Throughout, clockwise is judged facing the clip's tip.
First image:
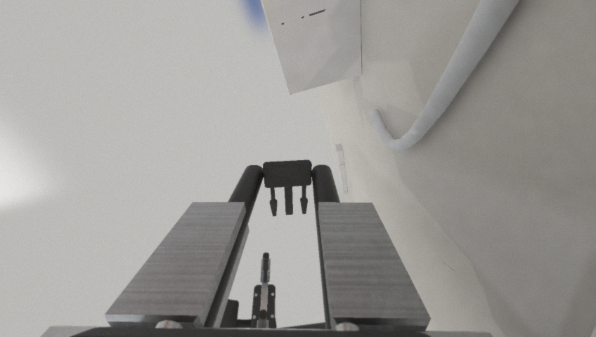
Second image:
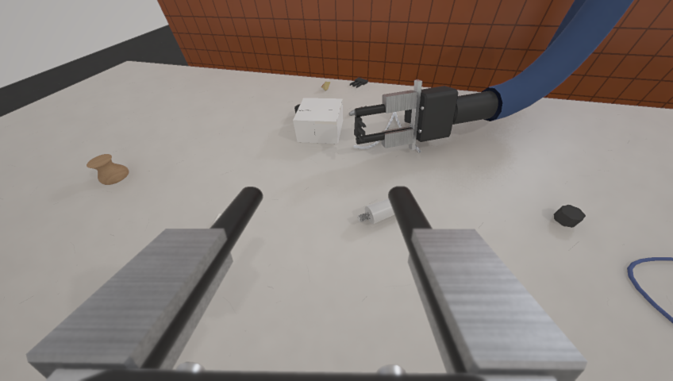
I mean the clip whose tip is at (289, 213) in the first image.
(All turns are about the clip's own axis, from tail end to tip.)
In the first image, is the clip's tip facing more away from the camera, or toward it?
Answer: away
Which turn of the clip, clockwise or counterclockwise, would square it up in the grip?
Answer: counterclockwise
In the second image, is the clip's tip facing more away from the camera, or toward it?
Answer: toward
